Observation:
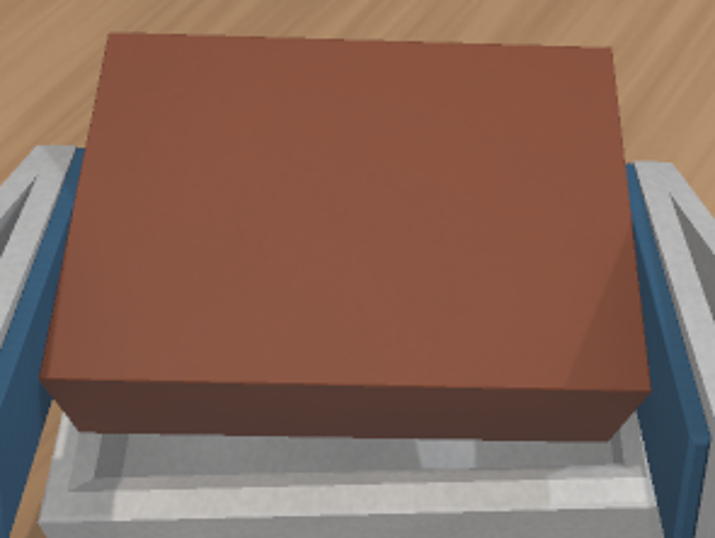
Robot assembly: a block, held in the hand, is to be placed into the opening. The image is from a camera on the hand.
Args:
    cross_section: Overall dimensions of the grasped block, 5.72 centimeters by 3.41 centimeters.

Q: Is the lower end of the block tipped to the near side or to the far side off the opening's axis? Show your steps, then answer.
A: If it were straight, the block would be seen about 28° from end-on
It's seen about 16° from end-on
Its rear end leans 28 - 16 = 12° to the near side, so its lower end points to the far side
=> far side
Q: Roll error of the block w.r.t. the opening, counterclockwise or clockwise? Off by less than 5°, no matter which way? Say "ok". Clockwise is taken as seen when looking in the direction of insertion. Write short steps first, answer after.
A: Across its lower end, its midline runs from (109, 262) to (592, 273)
Matched to the opening, that would run from (109, 265) to (591, 270)
So it's rolled about 1° clockwise
=> ok
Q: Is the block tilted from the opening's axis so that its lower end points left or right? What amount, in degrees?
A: left, 4°
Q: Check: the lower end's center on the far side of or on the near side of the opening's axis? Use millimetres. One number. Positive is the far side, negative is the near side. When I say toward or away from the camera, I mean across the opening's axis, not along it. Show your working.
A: Lower end at (352, 267), opening at (361, 297)
Gap along the axis ≈ 6.4 mm
Pushed straight in, it lands at (357, 295)
Its miss has a component of 3.3 px to the far side
Scale that way ≈ 8.26 px/mm
Offset = 3.3 / 8.26 = 0.4 mm
=> +0.4
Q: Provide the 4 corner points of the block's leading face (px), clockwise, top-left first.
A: (135, 118), (579, 130), (607, 443), (79, 433)
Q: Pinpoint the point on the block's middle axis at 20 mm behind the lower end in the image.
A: (355, 209)
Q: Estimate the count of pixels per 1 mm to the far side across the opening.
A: 8.3
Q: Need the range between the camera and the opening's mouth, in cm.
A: 16.0 cm
